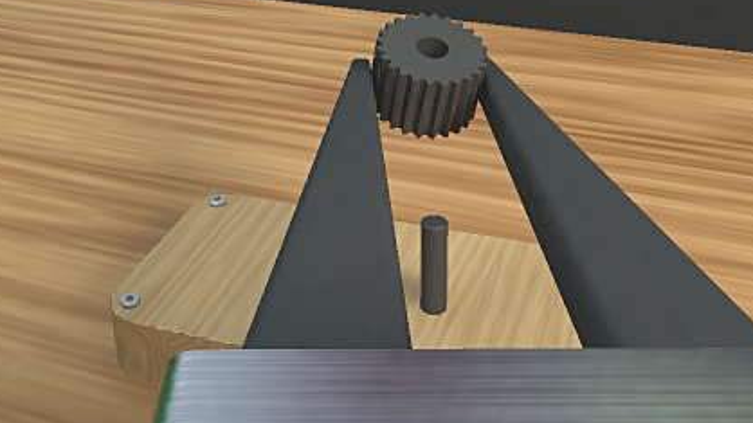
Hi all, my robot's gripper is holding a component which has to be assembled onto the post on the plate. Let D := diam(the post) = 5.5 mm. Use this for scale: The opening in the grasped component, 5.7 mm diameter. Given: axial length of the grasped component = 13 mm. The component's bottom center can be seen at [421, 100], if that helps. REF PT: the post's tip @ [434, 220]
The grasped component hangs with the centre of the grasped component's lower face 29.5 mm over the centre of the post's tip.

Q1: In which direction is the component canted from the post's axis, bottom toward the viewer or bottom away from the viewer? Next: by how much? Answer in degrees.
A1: away, 17°

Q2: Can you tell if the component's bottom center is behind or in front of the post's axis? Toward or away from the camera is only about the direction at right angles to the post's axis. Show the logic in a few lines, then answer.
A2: Bottom at [421, 100], post at [434, 220]
Gap along the axis ≈ 29.5 mm
Pushed straight on, it lands at [420, 241]
Its miss has a component of 21.0 px toward the viewer
Scale that way ≈ 2.77 px/mm
Offset = 21.0 / 2.77 = 7.6 mm
Answer: in front

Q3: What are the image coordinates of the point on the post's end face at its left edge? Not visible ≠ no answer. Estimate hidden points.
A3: [420, 220]

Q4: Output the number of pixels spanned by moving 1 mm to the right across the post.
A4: 5.1

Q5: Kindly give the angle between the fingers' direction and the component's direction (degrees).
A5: 68°

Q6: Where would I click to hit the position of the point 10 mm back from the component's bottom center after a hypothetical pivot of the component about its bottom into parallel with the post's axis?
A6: [421, 49]

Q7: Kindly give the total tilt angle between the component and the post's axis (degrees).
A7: 19°
